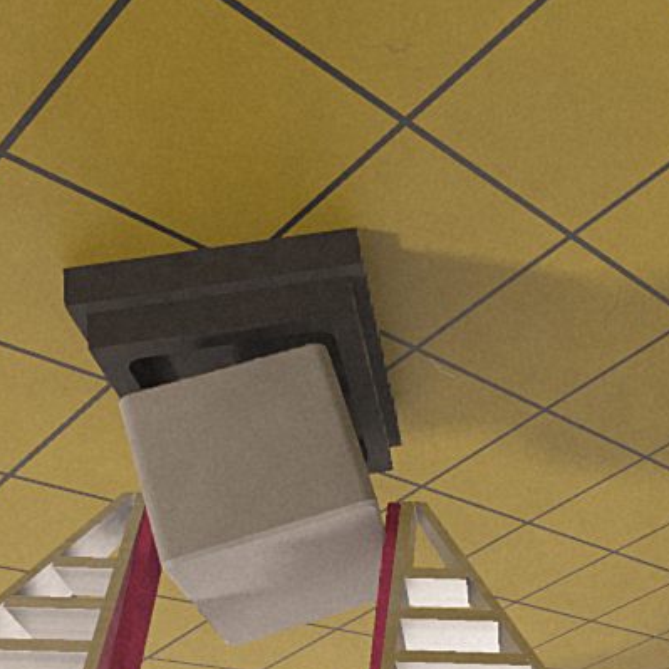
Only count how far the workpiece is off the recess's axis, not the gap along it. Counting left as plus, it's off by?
1.7 mm
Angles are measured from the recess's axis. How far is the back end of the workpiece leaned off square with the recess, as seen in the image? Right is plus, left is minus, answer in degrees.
9°
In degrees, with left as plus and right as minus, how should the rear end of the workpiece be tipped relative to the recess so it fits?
+9°
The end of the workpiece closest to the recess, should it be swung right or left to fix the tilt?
It should be swung right.
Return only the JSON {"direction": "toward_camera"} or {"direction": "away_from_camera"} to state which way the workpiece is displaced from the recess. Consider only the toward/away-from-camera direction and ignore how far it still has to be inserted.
{"direction": "toward_camera"}
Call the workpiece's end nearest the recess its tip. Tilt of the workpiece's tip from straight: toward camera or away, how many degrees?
Toward, 3°
